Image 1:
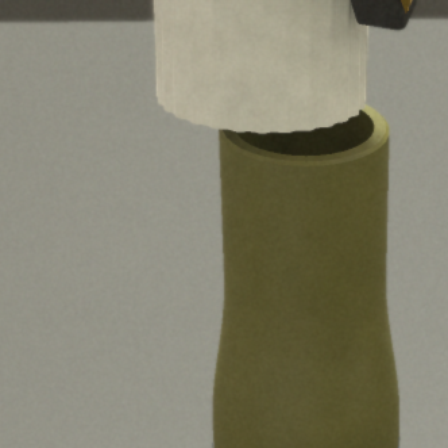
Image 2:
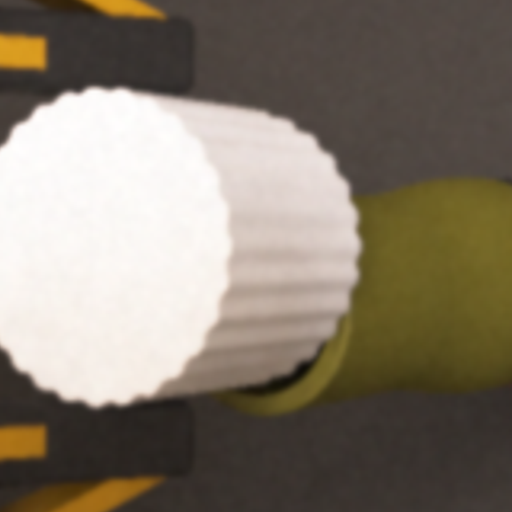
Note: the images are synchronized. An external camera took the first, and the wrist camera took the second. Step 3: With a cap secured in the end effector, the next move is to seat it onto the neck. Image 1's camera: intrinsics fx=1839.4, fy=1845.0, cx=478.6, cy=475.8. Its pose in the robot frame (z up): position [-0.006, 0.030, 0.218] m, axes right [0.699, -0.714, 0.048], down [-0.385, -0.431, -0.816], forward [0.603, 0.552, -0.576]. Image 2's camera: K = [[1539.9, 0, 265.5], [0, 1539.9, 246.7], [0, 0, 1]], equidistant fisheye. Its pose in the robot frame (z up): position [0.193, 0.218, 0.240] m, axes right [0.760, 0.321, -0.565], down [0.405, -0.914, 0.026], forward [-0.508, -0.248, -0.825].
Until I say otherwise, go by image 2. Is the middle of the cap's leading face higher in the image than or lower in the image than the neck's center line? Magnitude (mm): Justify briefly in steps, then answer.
Leading end at (236, 247), neck at (254, 305)
Gap along the axis ≈ 2.4 mm
Pushed straight on, it lands at (252, 246)
Its miss has a component of 59.4 px up in the image
Scale that way ≈ 11.23 px/mm
Offset = 59.4 / 11.23 = 5.3 mm
Answer: Higher, 5.3 mm

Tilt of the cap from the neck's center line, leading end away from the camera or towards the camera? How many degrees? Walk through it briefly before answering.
If it were straight, the cap would be seen about 36° from end-on
It's seen about 30° from end-on
Its back end leans 36 - 30 = 6° towards the camera, so its leading end points away from the camera
Answer: Away, 6 degrees

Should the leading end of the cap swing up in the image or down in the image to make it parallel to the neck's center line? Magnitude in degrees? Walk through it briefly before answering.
Leading end at (236, 247)
20 mm back along its center line: (105, 247)
If it were straight, that would be at (86, 253)
The difference has a component of 4.9 px up in the image
At about 12.97 px/mm, that's 4.9 / 12.97 = 0.4 mm
Its back end leans asin(0.4 / 20) = 1° that way, so its leading end points down in the image
Answer: Up, 1 degree
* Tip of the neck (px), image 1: (304, 125)
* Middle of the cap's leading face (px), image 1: (262, 97)
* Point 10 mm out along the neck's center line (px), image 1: (303, 43)
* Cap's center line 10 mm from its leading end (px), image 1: (262, 12)
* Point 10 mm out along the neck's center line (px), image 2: (186, 312)
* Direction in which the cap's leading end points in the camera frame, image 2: [0.49, 0.00, 0.87]
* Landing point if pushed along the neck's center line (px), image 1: (262, 117)

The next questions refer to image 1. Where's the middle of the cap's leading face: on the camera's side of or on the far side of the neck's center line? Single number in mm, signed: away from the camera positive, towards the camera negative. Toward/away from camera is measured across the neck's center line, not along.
2.2

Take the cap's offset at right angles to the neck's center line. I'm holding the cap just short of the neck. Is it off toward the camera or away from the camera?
It's off away from the camera.

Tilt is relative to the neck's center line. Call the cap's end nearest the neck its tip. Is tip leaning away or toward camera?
toward

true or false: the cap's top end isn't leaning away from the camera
false
